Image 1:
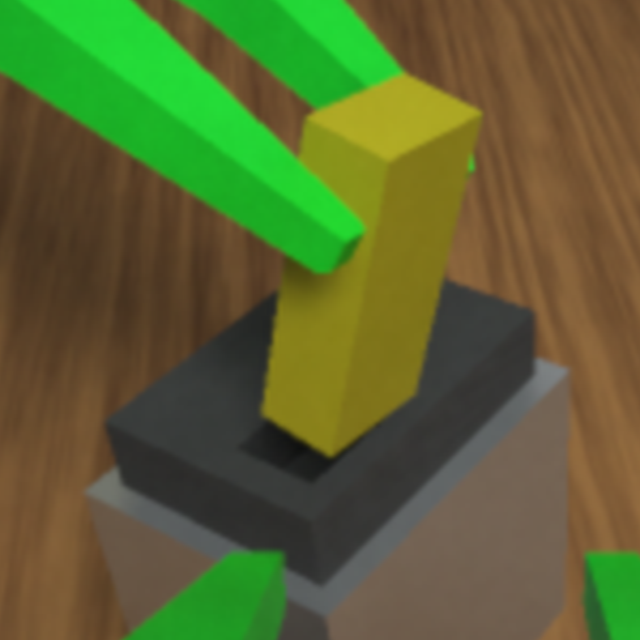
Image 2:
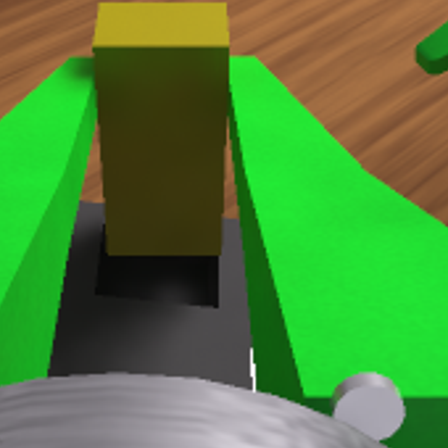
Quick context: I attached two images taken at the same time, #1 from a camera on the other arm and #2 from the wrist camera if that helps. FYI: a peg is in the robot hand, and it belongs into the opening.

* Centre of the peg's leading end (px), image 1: [340, 404]
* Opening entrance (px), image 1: [322, 422]
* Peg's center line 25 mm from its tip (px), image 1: [361, 296]
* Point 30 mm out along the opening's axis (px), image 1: [304, 296]
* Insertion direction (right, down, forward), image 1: [0.04, 0.73, 0.68]
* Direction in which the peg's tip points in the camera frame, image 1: [-0.21, 0.73, 0.65]
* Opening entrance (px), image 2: [159, 264]
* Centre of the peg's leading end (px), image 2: [165, 229]
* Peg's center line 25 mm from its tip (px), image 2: [164, 153]
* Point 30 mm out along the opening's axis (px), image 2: [177, 197]
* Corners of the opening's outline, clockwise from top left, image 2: [103, 223], [218, 237], [218, 308], [94, 294]
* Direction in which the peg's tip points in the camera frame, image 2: [0.00, 0.84, 0.54]
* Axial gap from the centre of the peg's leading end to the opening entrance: 7.3 mm
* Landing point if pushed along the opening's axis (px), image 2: [161, 244]
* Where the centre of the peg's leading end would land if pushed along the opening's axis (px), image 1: [344, 433]
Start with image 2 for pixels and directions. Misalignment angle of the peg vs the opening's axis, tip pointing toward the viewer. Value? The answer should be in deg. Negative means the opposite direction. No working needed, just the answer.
9
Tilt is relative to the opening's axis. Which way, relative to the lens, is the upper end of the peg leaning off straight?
Away from the lens
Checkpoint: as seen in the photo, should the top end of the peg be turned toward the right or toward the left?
right
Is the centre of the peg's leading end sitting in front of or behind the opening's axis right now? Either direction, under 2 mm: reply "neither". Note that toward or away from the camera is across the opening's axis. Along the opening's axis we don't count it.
Behind
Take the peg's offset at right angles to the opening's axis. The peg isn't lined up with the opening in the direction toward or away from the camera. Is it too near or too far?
Too far
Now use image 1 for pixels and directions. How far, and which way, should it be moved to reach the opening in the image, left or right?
4.0 mm left
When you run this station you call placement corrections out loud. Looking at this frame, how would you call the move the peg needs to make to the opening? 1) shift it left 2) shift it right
1
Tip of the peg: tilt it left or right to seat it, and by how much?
Right by 14°
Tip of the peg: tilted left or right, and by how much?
Left by 14°
